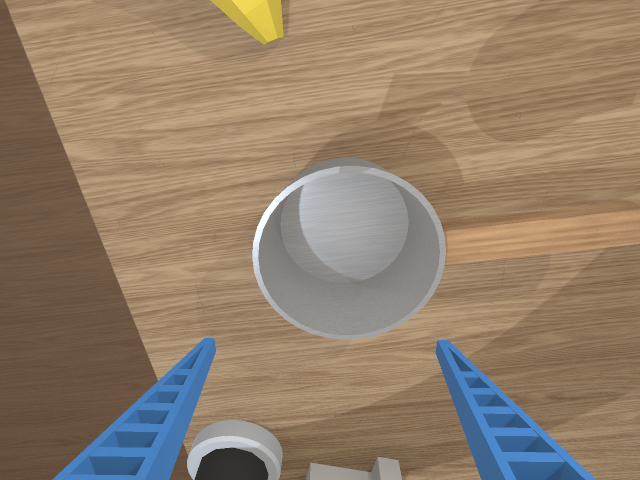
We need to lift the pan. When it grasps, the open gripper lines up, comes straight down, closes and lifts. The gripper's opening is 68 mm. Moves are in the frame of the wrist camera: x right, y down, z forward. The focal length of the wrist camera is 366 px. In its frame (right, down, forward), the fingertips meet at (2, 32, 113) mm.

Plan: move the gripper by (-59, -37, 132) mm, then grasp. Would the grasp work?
Yes.

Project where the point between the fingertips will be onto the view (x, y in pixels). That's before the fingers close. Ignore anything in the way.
(234, 233)

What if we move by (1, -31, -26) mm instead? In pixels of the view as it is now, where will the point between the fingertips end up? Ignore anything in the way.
(331, 247)

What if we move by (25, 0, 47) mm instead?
(382, 314)

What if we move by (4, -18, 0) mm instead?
(338, 287)

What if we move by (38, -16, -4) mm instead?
(454, 294)
